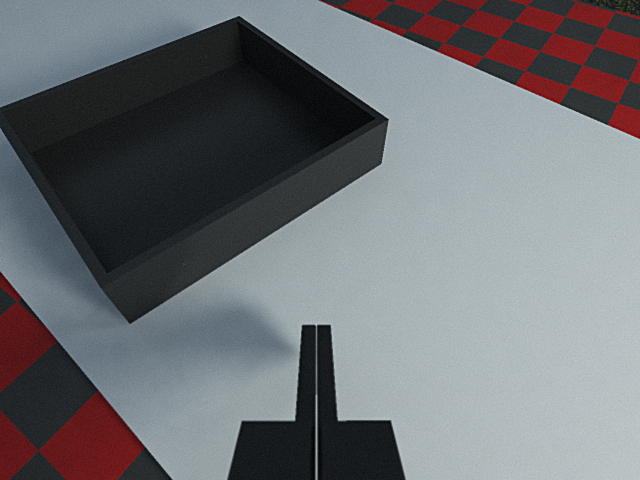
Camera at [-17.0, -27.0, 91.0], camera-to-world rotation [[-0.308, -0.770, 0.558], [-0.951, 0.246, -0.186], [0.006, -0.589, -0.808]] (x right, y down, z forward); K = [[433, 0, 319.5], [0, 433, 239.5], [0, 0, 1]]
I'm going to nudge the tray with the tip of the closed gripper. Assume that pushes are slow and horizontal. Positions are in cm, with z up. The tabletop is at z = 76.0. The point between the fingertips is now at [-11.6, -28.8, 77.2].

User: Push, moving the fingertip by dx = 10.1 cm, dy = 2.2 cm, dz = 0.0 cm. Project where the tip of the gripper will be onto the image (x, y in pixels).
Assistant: [202, 157]

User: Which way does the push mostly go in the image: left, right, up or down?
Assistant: up

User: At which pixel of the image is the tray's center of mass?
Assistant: [198, 147]

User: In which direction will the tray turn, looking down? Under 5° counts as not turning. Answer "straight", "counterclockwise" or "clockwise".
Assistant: straight

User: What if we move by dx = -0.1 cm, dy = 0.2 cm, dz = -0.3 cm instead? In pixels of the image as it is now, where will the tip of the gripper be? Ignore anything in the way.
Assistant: [312, 351]

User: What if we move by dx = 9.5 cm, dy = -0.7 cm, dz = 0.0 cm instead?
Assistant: [267, 153]
